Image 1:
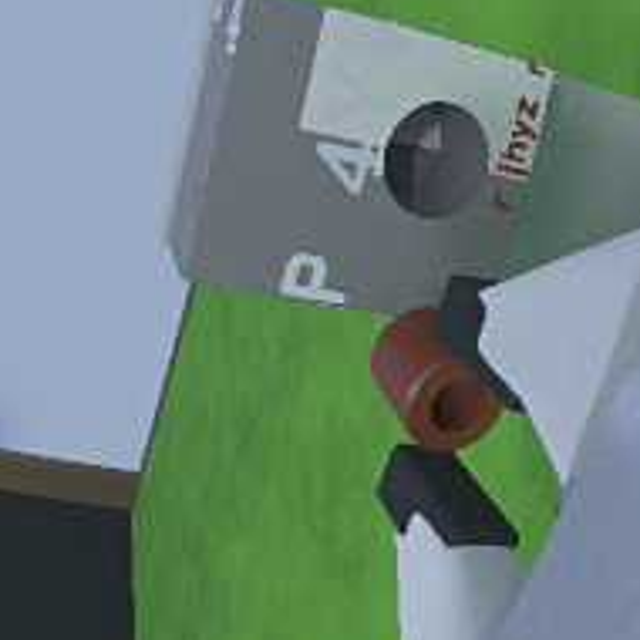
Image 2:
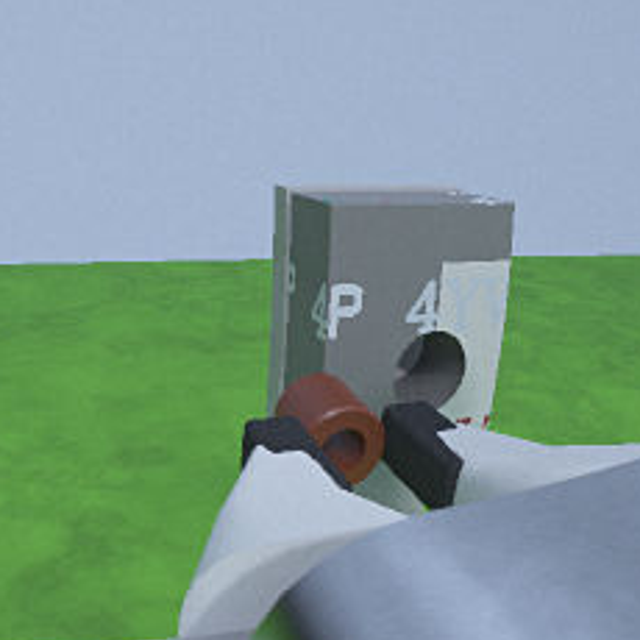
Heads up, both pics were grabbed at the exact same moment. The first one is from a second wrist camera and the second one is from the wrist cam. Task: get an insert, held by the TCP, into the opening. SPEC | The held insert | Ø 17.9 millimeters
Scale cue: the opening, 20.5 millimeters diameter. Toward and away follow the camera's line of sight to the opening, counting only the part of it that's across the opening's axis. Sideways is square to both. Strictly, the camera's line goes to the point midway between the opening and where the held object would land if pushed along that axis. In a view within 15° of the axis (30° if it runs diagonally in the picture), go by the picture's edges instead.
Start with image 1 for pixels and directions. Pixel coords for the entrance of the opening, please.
[437, 161]
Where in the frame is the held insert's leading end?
[418, 354]
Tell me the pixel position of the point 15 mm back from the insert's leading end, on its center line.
[450, 396]
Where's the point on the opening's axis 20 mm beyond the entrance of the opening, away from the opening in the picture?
[490, 185]
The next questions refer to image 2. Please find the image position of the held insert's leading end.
[313, 412]
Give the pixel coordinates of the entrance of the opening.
[430, 373]
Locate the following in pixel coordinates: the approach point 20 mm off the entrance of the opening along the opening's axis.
[476, 405]
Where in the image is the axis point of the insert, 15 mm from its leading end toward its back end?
[338, 444]
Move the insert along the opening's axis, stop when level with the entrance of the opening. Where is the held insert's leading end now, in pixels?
[303, 400]
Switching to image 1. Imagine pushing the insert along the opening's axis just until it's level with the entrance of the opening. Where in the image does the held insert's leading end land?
[404, 340]
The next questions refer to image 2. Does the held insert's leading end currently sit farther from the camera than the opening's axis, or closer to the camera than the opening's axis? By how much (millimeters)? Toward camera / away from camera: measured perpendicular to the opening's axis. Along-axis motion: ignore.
closer, 22.8 mm
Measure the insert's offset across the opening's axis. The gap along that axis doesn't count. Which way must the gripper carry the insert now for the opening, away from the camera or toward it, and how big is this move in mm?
Away from the camera, 22.8 mm.
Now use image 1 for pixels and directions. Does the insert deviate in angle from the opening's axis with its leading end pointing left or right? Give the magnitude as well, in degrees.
0°
